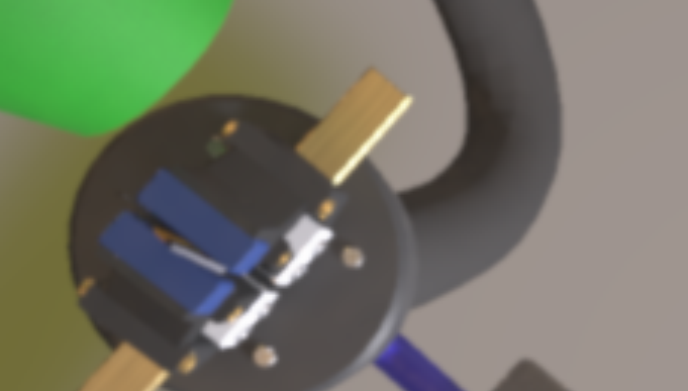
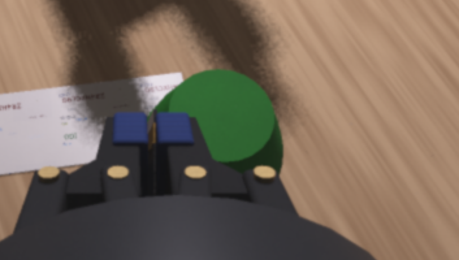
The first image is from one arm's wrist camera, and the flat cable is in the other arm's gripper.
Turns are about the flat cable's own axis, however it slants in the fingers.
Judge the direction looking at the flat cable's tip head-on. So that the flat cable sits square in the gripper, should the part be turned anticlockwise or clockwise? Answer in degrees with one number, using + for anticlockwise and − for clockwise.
-9
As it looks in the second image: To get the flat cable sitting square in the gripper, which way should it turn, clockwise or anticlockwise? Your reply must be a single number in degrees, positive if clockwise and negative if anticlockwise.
-9
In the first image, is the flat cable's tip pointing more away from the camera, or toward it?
toward
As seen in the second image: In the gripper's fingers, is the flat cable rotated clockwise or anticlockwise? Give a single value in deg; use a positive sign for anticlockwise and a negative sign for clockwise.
-9
